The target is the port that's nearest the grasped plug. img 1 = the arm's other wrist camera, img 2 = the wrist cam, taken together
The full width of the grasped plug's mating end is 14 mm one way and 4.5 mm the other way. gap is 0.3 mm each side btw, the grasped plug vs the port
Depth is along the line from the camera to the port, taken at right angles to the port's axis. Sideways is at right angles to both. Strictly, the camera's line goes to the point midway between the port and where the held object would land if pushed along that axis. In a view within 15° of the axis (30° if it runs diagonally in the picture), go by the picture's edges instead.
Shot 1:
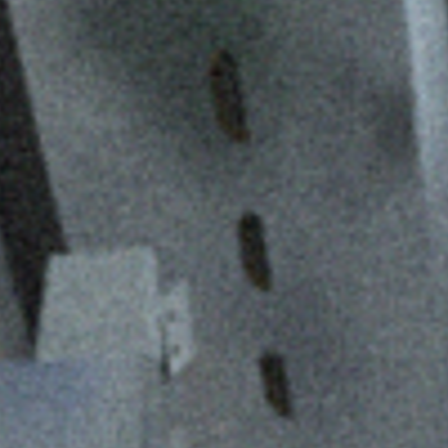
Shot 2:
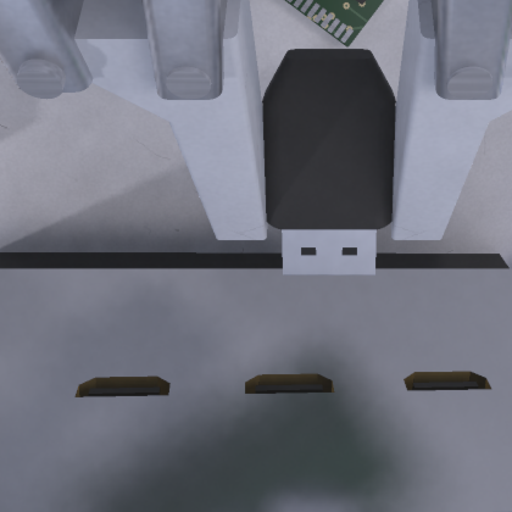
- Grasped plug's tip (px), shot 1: [177, 310]
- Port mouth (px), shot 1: [253, 252]
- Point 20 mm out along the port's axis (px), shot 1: [180, 325]
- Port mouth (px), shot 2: [289, 383]
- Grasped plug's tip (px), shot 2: [329, 269]
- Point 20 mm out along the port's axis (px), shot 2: [294, 277]
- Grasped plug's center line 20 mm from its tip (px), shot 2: [329, 147]
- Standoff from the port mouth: 23 mm
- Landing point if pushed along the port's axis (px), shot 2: [321, 391]
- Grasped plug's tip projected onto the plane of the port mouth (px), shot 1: [262, 227]
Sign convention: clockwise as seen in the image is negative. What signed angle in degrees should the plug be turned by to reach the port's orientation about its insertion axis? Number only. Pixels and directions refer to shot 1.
6
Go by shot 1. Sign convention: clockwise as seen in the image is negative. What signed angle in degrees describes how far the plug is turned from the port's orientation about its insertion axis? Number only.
-6
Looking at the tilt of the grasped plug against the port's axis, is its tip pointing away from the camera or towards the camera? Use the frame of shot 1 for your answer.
Towards
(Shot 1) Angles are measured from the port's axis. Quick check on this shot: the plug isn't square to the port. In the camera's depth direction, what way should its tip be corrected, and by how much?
Away from the camera, 2°
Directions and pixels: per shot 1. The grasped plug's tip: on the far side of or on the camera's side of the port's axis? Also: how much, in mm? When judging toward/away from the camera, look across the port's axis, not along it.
5 mm to the camera's side
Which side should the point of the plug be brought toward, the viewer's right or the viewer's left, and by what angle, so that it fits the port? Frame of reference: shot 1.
The viewer's right, 2°
